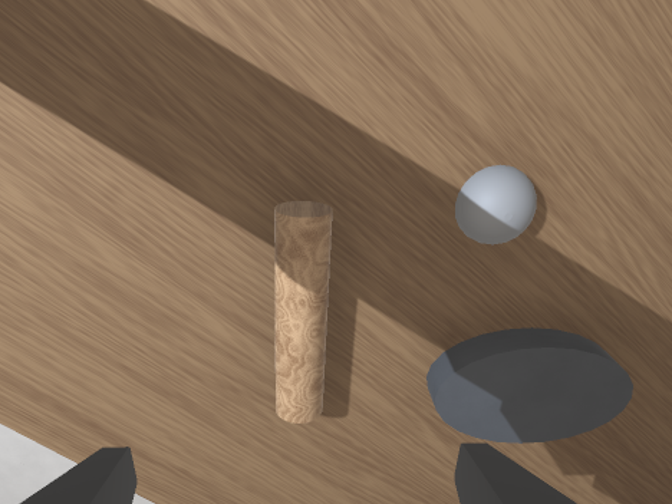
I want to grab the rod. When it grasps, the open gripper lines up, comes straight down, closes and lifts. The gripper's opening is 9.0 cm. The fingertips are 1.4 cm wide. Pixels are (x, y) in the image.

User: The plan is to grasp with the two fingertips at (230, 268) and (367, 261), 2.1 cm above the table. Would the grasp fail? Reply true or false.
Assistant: false
